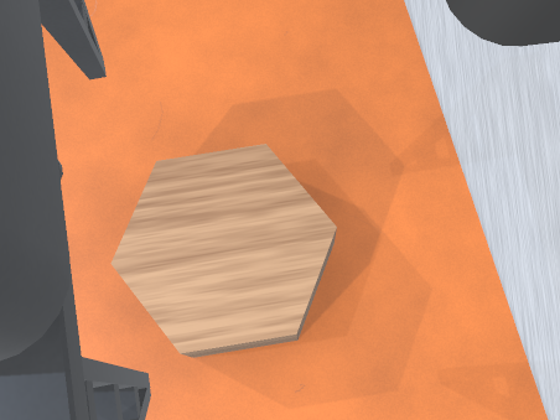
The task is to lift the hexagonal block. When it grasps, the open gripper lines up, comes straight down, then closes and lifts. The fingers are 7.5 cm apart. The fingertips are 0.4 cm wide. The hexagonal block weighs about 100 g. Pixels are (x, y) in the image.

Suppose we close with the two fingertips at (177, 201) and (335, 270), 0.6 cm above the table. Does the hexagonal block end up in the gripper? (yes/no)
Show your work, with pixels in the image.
Way in: a finger hits the hexagonal block at (163, 189).
Answer: no
